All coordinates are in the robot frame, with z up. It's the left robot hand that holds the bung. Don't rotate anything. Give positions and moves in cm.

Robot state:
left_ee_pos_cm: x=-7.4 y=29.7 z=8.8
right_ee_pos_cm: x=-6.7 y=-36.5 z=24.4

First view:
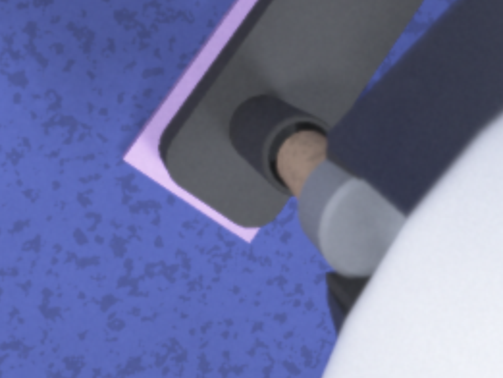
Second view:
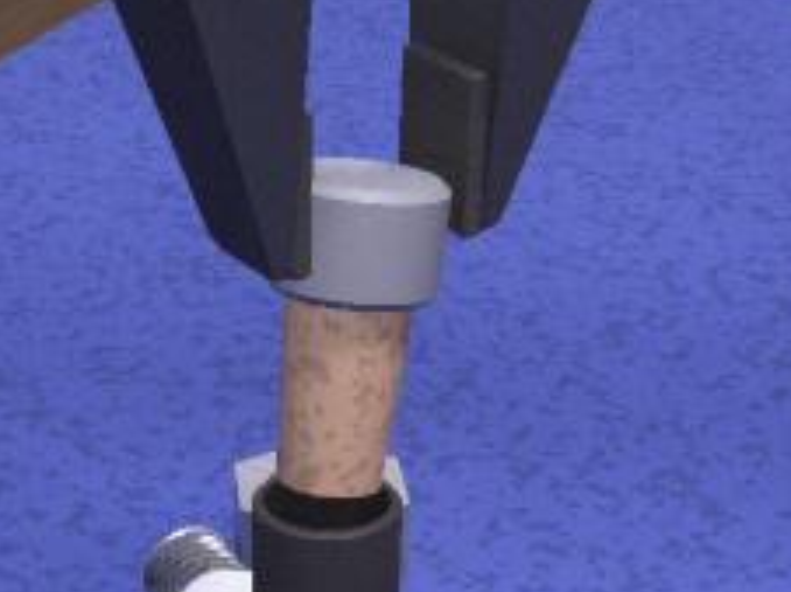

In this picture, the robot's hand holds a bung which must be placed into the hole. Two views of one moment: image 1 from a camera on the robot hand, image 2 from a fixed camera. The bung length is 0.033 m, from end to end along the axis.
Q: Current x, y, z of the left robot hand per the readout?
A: x=-7.4 y=29.7 z=8.8
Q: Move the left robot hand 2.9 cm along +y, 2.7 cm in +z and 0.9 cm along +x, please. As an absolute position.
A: x=-6.5 y=32.6 z=11.5
